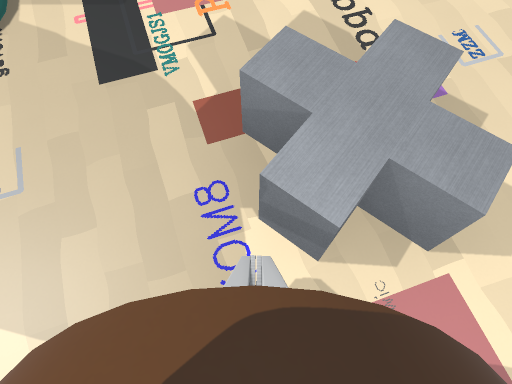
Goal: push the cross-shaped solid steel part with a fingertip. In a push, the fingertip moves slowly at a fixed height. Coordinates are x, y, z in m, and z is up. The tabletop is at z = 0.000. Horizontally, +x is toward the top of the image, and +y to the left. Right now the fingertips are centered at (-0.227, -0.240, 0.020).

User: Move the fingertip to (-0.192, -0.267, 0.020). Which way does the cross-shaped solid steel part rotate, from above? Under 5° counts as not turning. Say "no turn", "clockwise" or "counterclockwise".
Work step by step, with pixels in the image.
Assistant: The push goes from (256, 266) to (338, 158).
In the image, it goes mostly up.
The center of mass is at (356, 138). Projected to the push's height, it's at (359, 133).
The push's line passes through the center of mass.
Pushing up, through the center of mass, slides it with almost no turn.
Answer: no turn
